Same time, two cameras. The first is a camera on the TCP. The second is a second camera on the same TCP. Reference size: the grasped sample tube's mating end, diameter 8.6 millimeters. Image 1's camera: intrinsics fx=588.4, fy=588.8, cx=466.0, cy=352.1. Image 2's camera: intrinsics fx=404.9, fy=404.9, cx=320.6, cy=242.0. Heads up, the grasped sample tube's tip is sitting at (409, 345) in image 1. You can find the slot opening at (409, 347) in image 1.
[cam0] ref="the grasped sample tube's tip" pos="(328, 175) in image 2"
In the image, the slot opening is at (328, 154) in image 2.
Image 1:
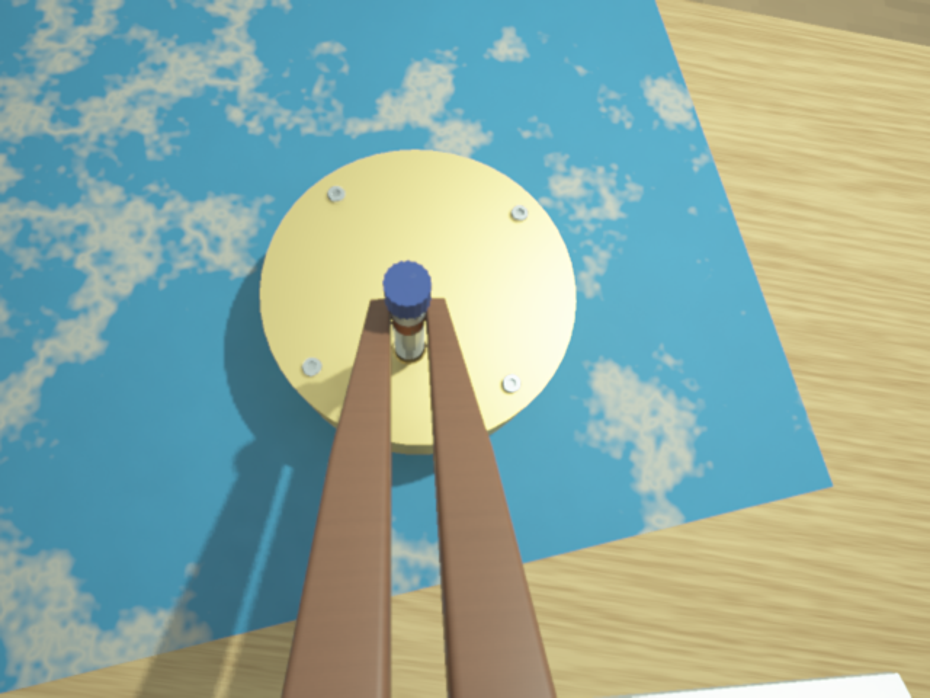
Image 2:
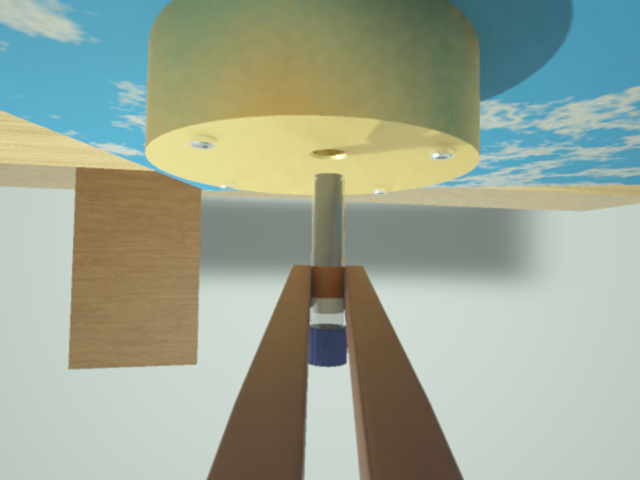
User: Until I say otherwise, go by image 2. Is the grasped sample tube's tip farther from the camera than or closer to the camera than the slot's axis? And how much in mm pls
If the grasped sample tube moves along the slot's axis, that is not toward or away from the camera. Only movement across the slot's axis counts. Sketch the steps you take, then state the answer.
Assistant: Image 2: tip at (328, 175), slot at (328, 154)
Image 1: tip at (409, 345), slot at (409, 347)
Let g be the gap along the axis, d the offset away from image 2's camera, and s the offset to the right in image 2
s ≈ 0.1 mm
In image 2 it looks 5.6 mm out along the axis: 0.97 g + 0.25 d = 5.6
In image 1 it looks 0.7 mm out along the axis: 0.27 g + 0.96 d - 0.03 s = 0.7
Solving: g = 6.0 mm, d = -1.0 mm
So: 1.0 mm closer
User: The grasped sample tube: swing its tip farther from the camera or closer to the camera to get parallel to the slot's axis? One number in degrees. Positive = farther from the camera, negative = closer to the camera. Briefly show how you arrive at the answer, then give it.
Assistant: If it were straight, the grasped sample tube would be seen about 78° from end-on
It's seen about 78° from end-on
Its tail end leans 78 - 78 = 0°
So: 0
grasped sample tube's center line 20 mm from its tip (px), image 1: (408, 324)
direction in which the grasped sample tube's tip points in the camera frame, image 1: [-0.09, 0.26, 0.96]
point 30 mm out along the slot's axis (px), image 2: (327, 265)
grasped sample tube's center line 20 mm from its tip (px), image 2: (328, 250)
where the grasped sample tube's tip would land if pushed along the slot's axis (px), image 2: (329, 153)
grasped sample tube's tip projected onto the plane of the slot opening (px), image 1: (409, 351)
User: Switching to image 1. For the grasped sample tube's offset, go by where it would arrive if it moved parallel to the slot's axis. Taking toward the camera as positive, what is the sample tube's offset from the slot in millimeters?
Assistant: 1.0 mm
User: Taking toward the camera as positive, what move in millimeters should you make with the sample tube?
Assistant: -1.0 mm
